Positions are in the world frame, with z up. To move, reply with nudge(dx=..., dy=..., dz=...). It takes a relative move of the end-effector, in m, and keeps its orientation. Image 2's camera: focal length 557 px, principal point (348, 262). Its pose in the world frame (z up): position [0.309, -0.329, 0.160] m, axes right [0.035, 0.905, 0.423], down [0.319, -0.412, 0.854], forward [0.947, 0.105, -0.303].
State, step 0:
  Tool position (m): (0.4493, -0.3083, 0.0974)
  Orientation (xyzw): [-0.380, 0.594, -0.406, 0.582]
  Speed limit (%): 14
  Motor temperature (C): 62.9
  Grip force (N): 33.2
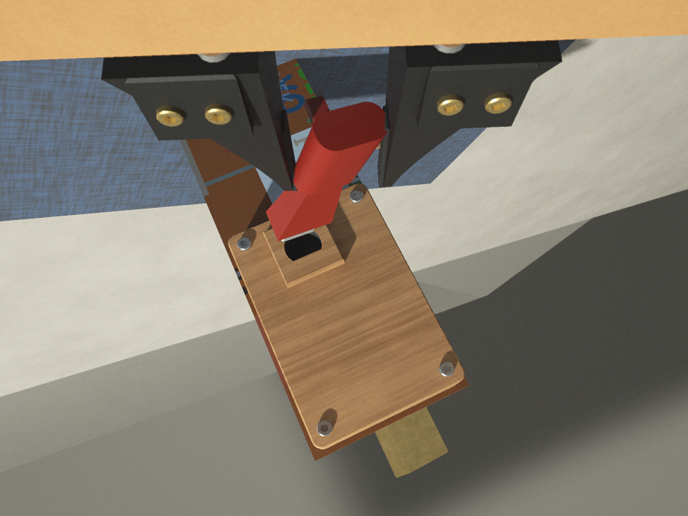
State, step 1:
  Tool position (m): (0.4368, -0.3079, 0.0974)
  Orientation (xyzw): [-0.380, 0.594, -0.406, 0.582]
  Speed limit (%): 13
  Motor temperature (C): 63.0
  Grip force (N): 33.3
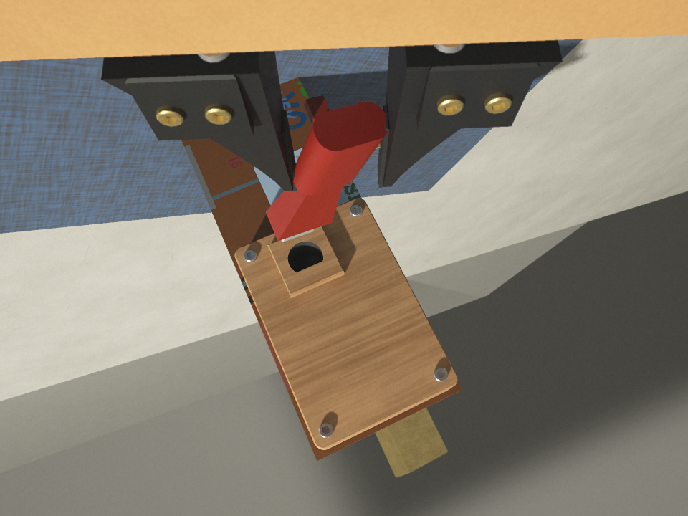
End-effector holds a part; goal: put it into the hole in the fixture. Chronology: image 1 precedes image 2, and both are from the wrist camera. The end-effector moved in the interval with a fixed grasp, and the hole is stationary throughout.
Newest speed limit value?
13%
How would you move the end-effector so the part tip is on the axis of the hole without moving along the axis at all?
nudge(dx=0.0001, dy=0.0017, dz=0.0002)
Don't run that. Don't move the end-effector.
nudge(dx=0.0000, dy=0.0000, dz=0.0000)
